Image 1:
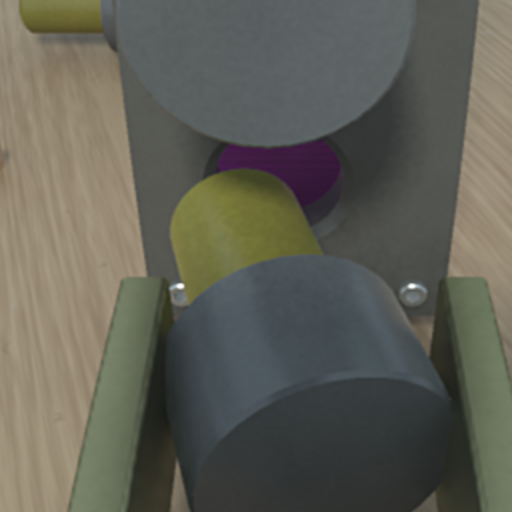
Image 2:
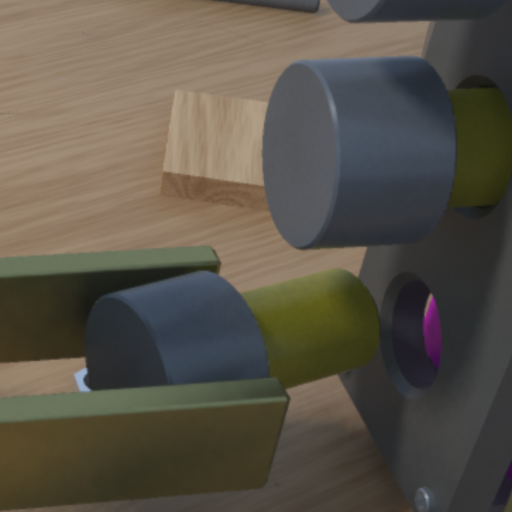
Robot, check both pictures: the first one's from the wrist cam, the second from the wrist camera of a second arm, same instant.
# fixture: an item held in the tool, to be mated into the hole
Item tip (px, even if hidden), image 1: [233, 219]
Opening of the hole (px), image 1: [278, 187]
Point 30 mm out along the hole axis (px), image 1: [272, 323]
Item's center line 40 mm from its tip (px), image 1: [310, 427]
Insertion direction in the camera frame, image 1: [0.00, -0.64, 0.77]
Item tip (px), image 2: [351, 316]
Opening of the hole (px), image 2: [408, 335]
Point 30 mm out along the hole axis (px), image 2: [247, 346]
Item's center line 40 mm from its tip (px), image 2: [162, 369]
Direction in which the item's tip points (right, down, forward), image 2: [0.91, -0.24, 0.34]
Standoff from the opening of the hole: 8.3 mm
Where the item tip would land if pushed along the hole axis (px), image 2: [395, 313]
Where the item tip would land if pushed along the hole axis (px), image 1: [237, 187]
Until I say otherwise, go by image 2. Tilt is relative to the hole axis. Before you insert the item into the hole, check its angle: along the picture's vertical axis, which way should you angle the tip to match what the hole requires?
Down
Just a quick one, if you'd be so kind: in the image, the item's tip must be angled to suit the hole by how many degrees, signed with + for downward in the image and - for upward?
+10°
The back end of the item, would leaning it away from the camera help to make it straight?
Yes
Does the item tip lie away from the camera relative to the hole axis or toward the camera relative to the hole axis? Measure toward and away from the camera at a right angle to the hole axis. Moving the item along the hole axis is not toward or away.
Away
